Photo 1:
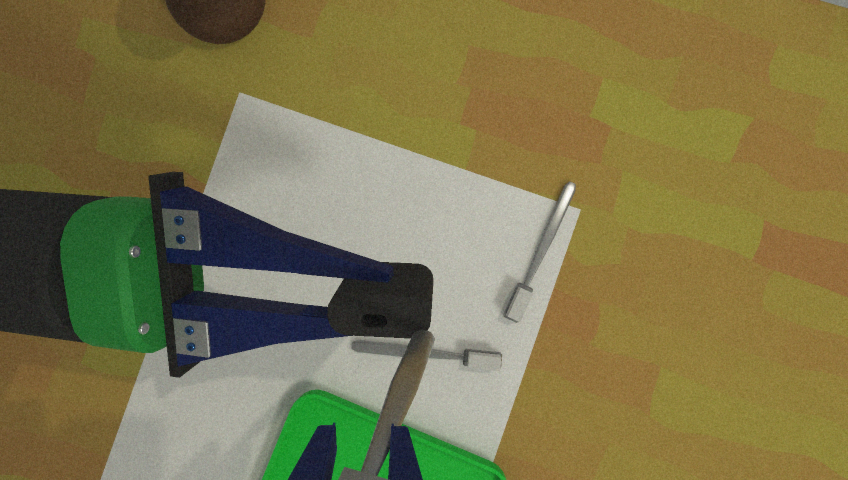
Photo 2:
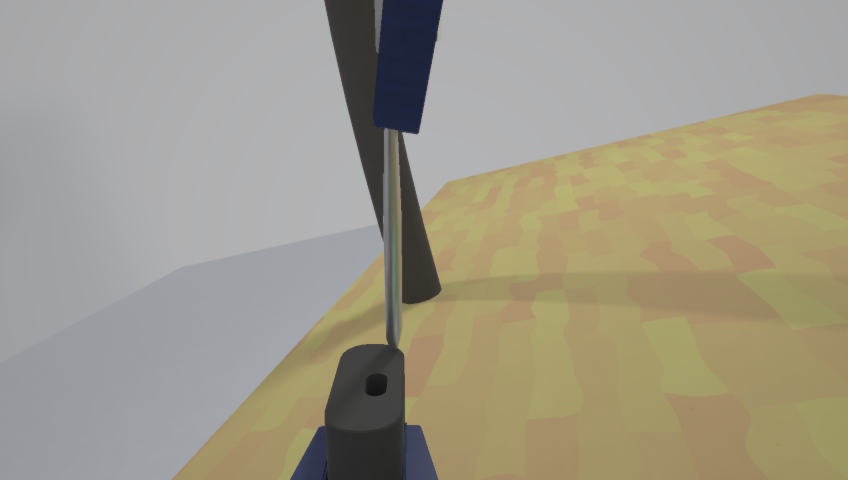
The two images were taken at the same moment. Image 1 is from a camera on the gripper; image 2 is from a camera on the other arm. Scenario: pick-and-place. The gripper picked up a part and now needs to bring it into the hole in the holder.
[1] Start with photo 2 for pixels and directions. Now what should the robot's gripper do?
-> Tilt the part's back end 8° away from the camera, pivoting on its leading end. Twist it 8° counterclockwise, as seen from its back end. Move the part 5.0 mm left and 19.6 mm towards the camera. Then slide it straight in.
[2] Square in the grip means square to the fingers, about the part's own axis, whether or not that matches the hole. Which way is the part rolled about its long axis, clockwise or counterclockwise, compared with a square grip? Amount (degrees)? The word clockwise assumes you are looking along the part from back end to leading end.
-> clockwise, 8°
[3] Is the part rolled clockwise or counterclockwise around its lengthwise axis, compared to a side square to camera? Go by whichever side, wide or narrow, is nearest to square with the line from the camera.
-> clockwise
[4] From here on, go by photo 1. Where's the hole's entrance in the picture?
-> (373,320)
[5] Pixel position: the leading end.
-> (425,333)
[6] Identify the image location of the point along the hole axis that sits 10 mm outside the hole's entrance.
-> (370,332)
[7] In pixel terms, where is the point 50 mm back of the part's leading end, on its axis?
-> (394,409)
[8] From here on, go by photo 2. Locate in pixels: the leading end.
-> (394,344)
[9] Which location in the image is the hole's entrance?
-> (376,384)
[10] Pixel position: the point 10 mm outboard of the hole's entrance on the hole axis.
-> (375,347)
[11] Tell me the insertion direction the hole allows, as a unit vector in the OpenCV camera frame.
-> [0.00, 0.97, 0.25]
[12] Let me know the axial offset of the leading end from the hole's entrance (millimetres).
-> 0.5 mm
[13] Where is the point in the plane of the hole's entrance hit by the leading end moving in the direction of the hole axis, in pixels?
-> (394,346)
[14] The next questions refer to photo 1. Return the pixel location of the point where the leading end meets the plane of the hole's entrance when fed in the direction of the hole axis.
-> (425,332)
